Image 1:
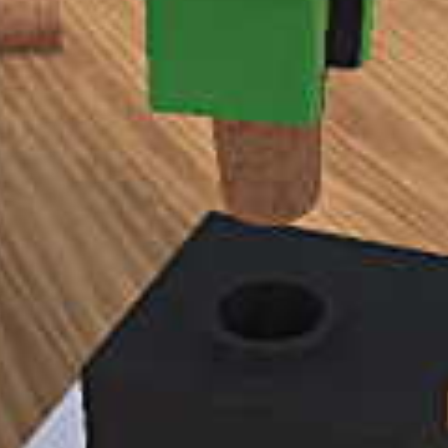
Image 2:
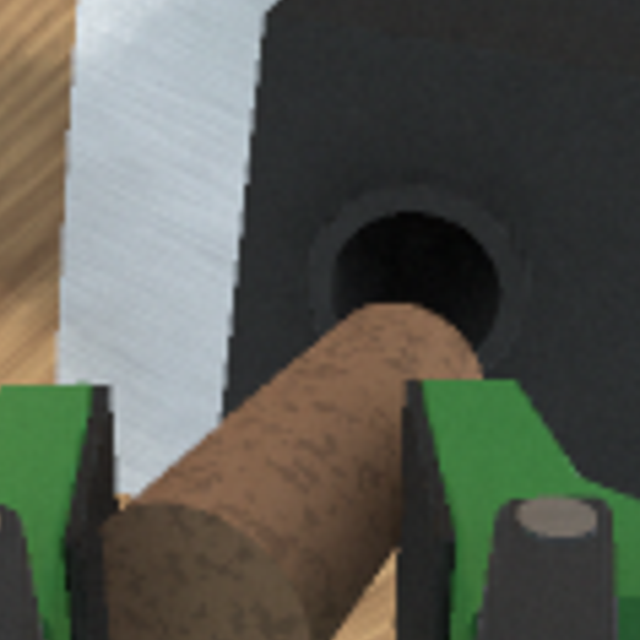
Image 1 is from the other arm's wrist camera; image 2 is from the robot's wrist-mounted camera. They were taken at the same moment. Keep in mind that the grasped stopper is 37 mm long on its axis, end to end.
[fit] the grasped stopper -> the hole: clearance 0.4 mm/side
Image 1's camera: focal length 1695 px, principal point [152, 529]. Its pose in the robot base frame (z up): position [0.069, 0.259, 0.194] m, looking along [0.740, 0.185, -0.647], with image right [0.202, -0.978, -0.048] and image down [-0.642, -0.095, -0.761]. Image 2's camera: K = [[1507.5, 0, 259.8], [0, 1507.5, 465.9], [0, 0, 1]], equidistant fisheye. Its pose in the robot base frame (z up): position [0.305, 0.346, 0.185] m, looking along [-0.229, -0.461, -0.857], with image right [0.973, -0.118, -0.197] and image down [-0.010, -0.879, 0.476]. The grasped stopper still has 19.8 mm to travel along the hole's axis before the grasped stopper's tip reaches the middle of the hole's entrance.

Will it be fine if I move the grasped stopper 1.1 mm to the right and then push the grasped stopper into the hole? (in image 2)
No. That move goes the wrong way. Tilt the grasped stopper's rear end 14.3° to the right and 4.1° toward the viewer, pivoting on its tip. Shift the grasped stopper 1.1 mm to the left. Then push it straight in.
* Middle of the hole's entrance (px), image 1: [269, 310]
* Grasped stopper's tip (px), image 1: [271, 190]
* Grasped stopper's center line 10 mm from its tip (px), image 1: [267, 138]
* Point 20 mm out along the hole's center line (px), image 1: [269, 193]
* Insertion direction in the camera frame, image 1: [0.05, 0.76, 0.65]
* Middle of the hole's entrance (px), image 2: [414, 292]
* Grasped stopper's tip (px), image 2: [403, 381]
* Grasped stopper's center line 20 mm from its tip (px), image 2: [304, 491]
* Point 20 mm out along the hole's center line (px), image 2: [390, 381]
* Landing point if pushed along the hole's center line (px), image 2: [426, 294]
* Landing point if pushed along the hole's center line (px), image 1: [272, 306]
